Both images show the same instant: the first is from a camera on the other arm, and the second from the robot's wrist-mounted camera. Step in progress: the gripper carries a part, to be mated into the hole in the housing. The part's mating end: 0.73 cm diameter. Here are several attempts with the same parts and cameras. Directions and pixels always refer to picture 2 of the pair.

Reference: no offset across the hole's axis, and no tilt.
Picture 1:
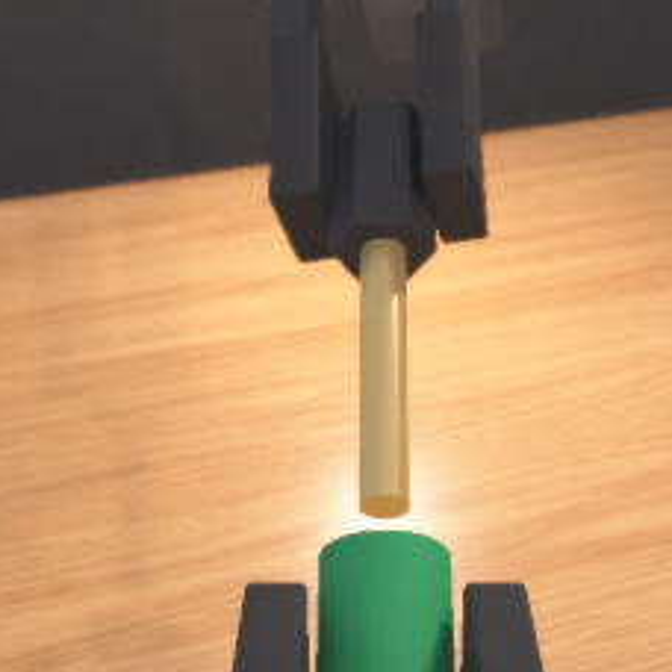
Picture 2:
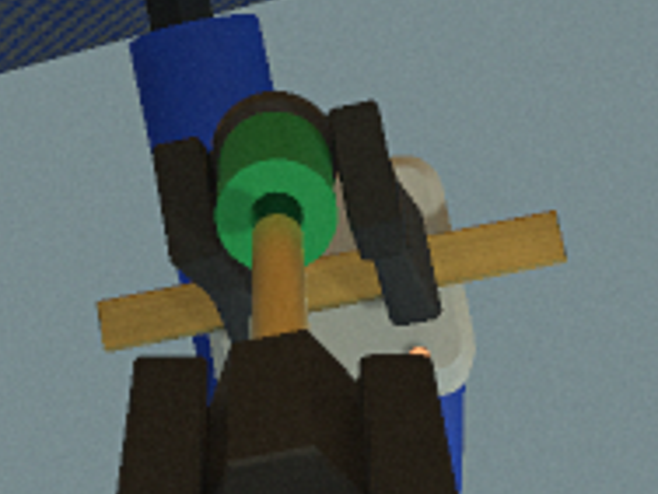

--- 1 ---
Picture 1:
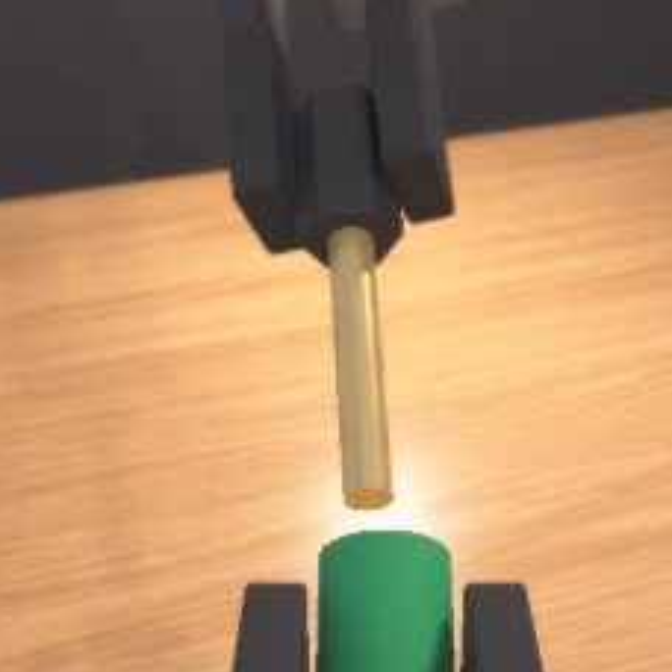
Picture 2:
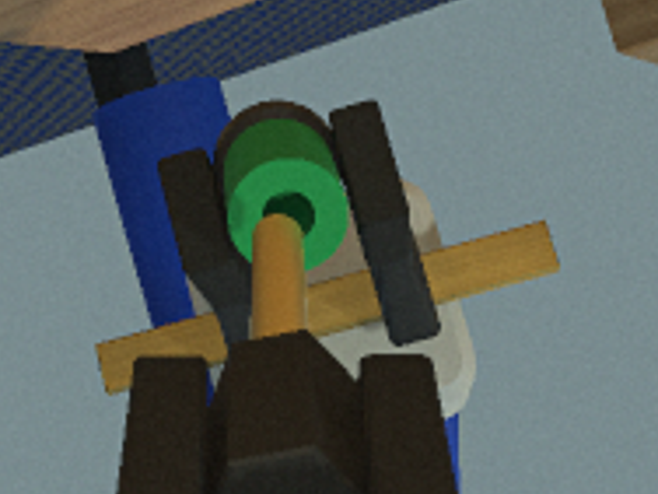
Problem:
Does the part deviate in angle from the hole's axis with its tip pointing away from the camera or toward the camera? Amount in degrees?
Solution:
2.6° toward
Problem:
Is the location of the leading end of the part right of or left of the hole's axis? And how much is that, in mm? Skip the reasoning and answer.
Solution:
2 mm left
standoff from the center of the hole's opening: 10 mm
